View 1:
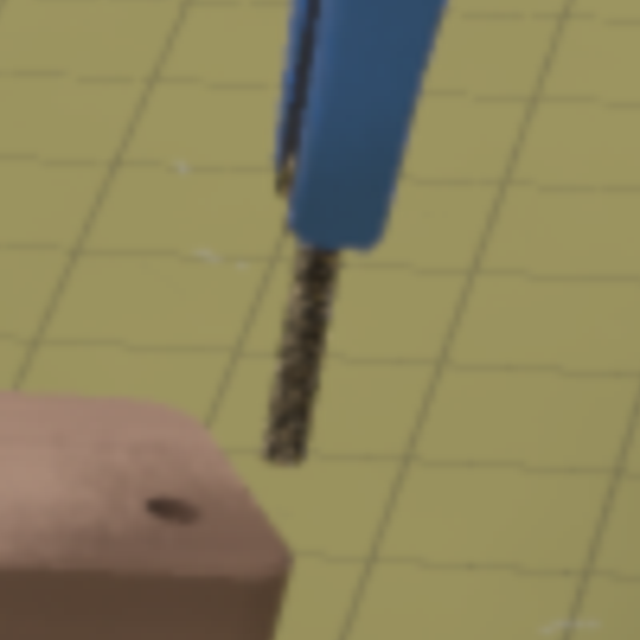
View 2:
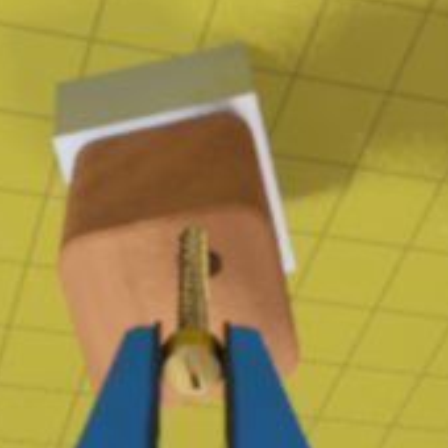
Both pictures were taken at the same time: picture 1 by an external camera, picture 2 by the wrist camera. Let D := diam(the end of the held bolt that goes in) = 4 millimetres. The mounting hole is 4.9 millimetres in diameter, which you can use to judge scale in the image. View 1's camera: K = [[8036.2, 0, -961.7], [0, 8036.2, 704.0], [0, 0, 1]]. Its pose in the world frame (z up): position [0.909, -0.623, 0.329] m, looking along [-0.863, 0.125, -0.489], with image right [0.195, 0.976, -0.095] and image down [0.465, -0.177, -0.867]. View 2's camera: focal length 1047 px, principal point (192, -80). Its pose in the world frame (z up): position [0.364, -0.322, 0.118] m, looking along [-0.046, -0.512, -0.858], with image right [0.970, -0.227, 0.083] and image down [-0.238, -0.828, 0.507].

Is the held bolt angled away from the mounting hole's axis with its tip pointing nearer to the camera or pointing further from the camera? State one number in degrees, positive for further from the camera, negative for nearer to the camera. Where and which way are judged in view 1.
-1
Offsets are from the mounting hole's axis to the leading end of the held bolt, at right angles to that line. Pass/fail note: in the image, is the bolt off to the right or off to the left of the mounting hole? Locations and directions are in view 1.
Off to the right
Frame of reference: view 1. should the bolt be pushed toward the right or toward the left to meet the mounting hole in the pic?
toward the left
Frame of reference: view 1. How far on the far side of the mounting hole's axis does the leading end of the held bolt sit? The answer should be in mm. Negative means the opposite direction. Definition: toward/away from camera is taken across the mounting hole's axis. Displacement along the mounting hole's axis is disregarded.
3.8
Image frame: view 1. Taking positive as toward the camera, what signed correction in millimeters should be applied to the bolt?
+3.8 mm
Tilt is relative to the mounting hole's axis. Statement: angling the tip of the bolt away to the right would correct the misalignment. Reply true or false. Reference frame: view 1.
false
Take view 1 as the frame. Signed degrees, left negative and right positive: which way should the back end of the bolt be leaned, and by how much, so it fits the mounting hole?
+3°
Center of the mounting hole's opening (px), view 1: (173, 510)
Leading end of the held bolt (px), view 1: (282, 459)
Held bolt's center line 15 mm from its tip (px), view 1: (312, 291)
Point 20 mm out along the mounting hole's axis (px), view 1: (224, 291)
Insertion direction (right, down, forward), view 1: [-0.15, 0.88, 0.45]
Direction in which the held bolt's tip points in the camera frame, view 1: [-0.10, 0.90, 0.42]
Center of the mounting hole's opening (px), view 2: (206, 264)
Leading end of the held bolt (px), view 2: (192, 235)
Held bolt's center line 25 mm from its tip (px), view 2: (192, 364)
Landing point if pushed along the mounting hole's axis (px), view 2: (191, 216)
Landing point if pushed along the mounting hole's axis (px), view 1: (269, 513)
